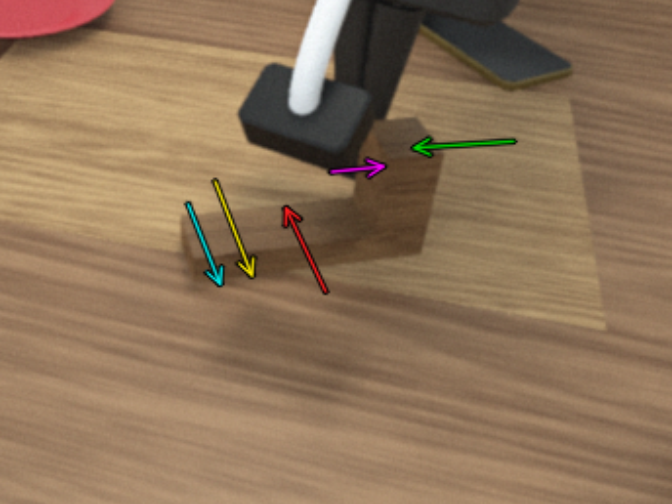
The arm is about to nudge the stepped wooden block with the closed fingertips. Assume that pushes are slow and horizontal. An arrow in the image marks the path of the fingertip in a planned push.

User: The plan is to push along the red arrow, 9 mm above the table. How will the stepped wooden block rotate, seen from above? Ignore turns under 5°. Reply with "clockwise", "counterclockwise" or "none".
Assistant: clockwise
